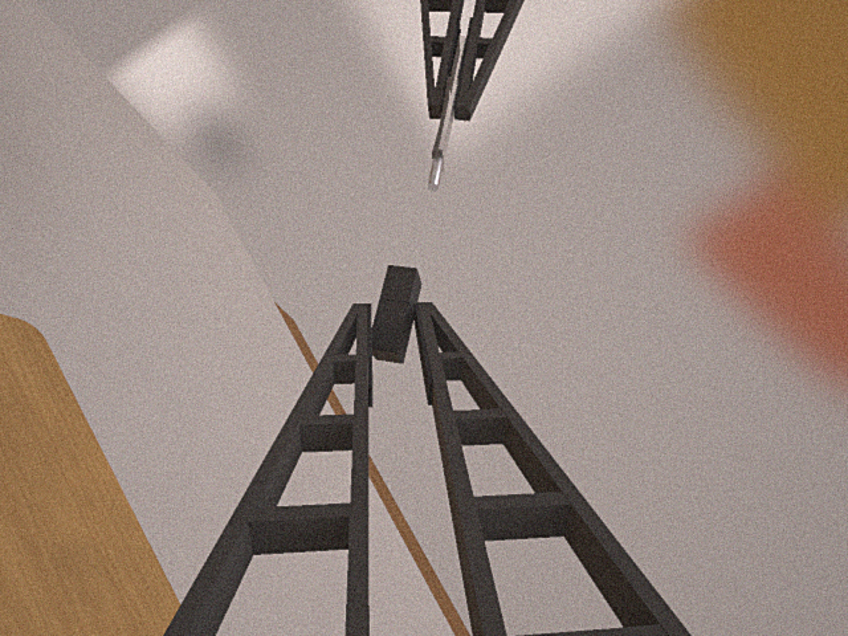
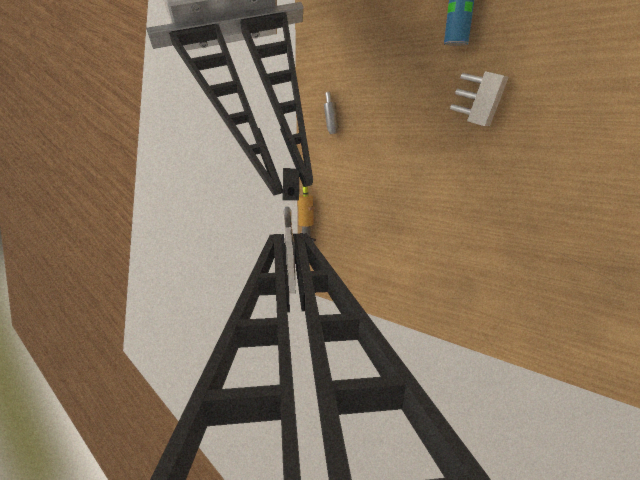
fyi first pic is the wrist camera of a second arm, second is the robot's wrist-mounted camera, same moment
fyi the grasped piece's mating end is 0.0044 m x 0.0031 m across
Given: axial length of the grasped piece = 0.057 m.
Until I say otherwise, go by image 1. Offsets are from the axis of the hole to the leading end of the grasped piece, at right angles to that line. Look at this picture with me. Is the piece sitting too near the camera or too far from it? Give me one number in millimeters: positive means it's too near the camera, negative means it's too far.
+1.8 mm
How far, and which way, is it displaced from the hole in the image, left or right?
1.7 mm right
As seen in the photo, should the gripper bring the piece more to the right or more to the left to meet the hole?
It should bring it more to the left.
